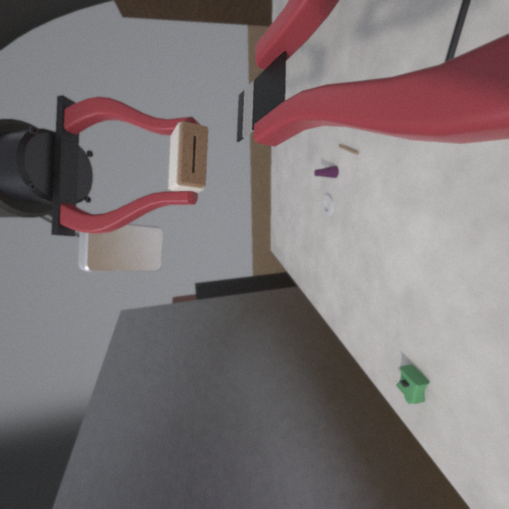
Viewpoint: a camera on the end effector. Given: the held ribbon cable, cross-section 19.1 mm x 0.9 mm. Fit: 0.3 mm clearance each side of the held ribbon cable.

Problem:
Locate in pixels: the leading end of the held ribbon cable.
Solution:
(238, 118)
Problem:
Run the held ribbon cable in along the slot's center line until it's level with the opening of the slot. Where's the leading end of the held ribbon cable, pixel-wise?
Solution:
(200, 154)
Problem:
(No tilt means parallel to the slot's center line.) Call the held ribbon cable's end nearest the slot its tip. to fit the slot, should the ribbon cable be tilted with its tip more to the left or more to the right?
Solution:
right
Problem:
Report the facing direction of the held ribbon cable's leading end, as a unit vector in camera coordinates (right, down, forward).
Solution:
[-0.58, 0.09, 0.81]
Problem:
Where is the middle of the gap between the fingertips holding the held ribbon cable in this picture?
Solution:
(263, 98)
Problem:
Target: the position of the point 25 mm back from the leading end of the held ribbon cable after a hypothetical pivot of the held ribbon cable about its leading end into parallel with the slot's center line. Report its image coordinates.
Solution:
(272, 86)
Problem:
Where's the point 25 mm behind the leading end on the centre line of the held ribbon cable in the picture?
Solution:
(281, 80)
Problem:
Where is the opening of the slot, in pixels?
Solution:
(194, 153)
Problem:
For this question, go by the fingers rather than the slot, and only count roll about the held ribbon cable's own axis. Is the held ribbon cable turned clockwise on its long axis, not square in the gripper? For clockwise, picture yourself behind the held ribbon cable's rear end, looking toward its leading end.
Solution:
yes
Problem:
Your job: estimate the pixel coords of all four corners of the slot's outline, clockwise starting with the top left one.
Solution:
(194, 135), (196, 135), (195, 172), (192, 172)
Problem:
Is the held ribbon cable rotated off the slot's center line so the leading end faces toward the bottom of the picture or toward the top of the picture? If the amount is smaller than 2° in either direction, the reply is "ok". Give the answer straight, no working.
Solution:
down
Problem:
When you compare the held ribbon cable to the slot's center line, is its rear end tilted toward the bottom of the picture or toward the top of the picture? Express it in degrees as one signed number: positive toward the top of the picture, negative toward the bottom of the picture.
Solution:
+6.7
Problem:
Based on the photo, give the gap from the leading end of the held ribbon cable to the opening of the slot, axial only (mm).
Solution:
49.1 mm
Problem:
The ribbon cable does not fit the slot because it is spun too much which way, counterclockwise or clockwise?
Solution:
clockwise
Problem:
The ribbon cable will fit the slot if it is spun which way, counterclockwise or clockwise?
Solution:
counterclockwise
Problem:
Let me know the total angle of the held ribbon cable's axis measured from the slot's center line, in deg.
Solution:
10.6°
